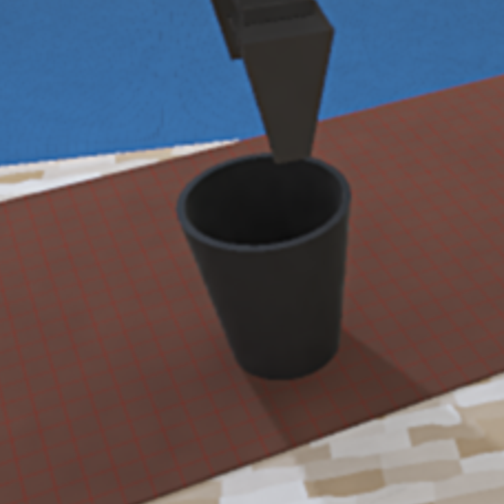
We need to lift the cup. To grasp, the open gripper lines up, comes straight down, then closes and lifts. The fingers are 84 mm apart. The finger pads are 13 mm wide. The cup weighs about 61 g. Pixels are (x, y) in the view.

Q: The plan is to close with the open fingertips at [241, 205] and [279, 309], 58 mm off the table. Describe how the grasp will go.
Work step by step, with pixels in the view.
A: Way in: clear.
The fingers overlap it by 29 mm from their tips.
Width at the pads: 75 mm
Once gripped, the pads press on it about 5° from head-on.
Weight: about 61 g
Center of mass: [276, 279], 6 mm horizontally from the middle of where it's gripped
The pads can hold that.
Answer: It's held firmly, and lifts cleanly.
